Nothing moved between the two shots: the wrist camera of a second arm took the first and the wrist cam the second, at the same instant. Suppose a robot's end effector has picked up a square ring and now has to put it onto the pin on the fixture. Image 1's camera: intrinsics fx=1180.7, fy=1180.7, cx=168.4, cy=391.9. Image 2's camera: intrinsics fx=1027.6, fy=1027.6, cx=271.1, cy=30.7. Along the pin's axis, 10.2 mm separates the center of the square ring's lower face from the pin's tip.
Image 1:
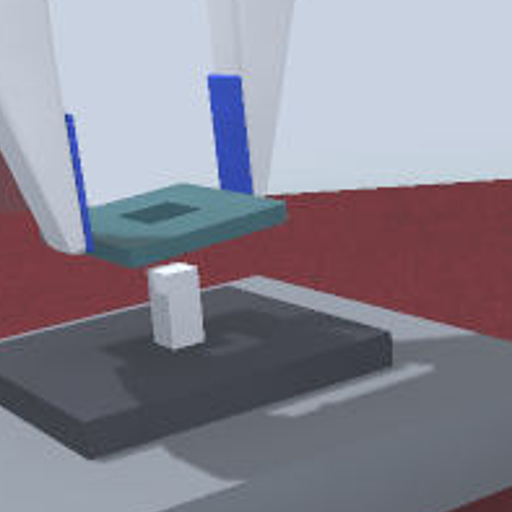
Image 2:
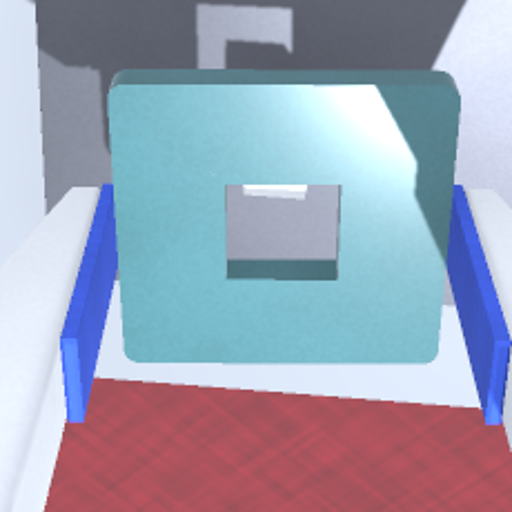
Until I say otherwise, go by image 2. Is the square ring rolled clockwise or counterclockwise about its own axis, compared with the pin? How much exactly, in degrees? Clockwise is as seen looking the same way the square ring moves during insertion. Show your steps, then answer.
Across its leading end, its midline runs from (120, 213) to (443, 214)
Matched to the pin, that would run from (120, 206) to (442, 221)
So it's rolled about 3° counterclockwise
=> Counterclockwise, 3 degrees
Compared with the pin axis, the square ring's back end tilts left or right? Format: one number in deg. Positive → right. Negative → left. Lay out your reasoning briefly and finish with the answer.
Leading end at (282, 213)
10 mm back along its center line: (283, 254)
If it were straight, that would be at (279, 256)
The difference has a component of 3.7 px right
At about 7.16 px/mm, that's 3.7 / 7.16 = 0.5 mm
Its back end leans asin(0.5 / 10) = 3° that way, so its leading end points left
=> 3
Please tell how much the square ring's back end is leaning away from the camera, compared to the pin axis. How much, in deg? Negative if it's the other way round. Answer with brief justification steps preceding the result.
If it were straight, the square ring would be seen about 36° from end-on
It's seen about 34° from end-on
Its back end leans 36 - 34 = 2° closer to the camera, so its leading end points farther from the camera
=> -2
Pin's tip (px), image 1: (171, 268)
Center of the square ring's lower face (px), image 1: (161, 231)
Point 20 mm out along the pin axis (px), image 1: (164, 193)
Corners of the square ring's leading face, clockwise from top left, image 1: (38, 241), (185, 199), (291, 220), (133, 269)
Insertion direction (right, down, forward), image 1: [0.10, 0.94, 0.33]
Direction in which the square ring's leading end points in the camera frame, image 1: [0.13, 0.92, 0.37]
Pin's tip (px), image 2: (276, 171)
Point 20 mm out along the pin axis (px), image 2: (269, 250)
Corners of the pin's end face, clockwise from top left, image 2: (246, 142), (309, 146), (305, 199), (243, 194)
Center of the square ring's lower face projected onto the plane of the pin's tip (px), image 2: (285, 175)
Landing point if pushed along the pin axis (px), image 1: (165, 269)
